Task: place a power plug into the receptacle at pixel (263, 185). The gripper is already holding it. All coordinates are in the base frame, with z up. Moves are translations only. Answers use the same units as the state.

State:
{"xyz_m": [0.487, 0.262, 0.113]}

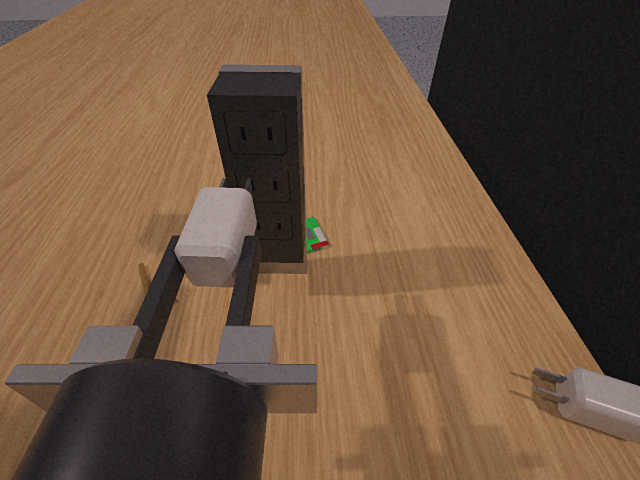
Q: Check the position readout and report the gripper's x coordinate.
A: 0.487
